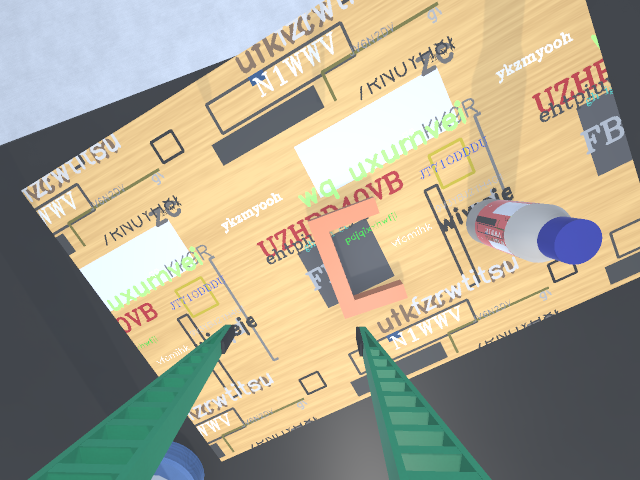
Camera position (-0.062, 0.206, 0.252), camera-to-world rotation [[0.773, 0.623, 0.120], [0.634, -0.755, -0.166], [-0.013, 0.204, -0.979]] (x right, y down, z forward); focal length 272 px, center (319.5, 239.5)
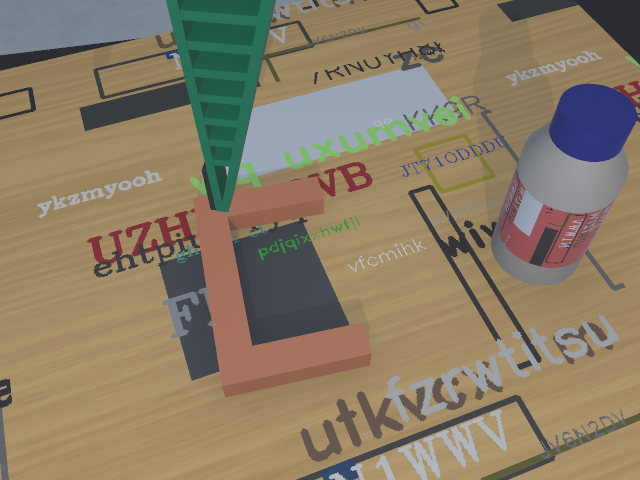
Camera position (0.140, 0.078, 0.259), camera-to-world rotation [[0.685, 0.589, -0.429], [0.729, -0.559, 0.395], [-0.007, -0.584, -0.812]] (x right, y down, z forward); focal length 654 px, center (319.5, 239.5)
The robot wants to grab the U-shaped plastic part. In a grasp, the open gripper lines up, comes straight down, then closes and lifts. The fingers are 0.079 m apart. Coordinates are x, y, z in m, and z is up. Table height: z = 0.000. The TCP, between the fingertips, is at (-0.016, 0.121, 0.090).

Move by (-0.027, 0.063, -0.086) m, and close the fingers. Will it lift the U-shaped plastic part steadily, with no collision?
No.

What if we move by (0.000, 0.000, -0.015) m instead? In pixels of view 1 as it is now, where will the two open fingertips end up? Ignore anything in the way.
(241, 319) and (353, 321)

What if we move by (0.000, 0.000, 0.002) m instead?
(234, 331) and (356, 333)

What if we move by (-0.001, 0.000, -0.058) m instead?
(255, 293) and (346, 294)

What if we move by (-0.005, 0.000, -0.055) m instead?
(250, 292) and (343, 293)

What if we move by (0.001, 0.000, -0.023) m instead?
(245, 314) and (352, 316)

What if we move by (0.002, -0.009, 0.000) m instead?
(230, 341) and (349, 343)

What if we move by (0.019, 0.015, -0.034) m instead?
(280, 307) and (382, 309)

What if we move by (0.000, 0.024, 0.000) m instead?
(257, 303) and (381, 305)
